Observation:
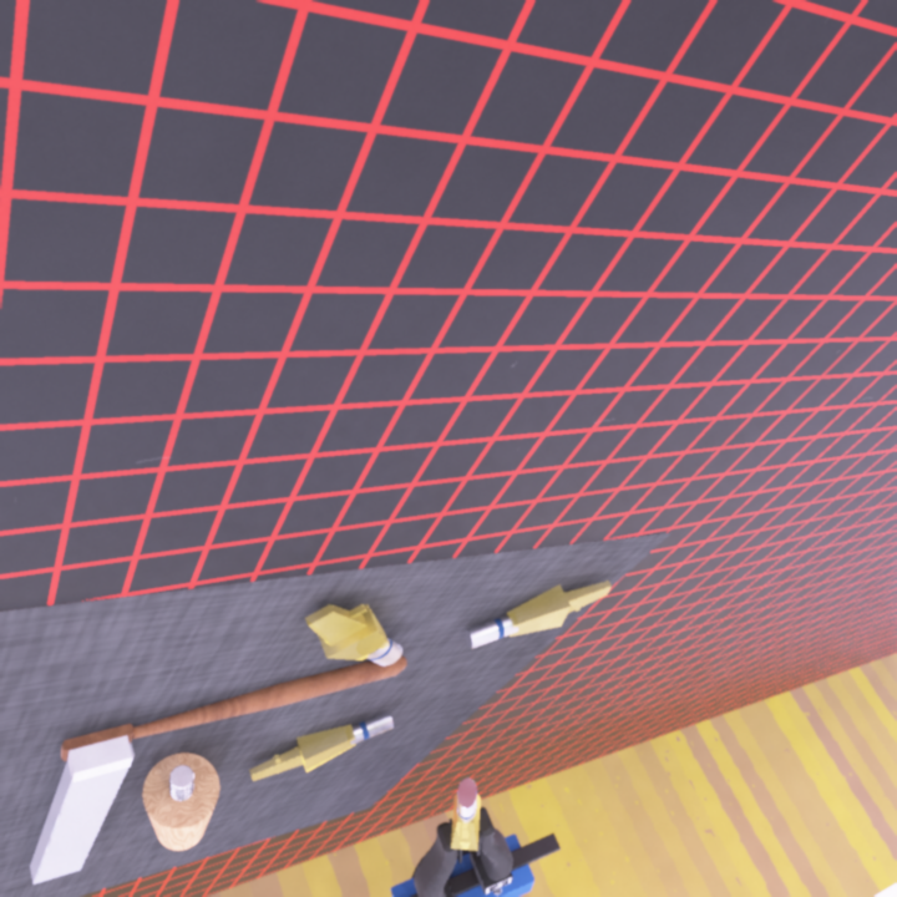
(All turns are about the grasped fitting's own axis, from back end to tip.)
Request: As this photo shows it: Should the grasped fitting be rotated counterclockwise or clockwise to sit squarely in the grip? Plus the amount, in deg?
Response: counterclockwise, 27°

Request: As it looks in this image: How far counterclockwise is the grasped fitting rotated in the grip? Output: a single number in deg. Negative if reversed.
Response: -27

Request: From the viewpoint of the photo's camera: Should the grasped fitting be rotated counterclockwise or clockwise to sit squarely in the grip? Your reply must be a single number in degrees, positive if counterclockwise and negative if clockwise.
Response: 27

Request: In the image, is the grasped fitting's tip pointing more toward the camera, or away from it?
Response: toward

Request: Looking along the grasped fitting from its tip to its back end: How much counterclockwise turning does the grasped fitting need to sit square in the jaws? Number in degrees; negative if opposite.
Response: 27
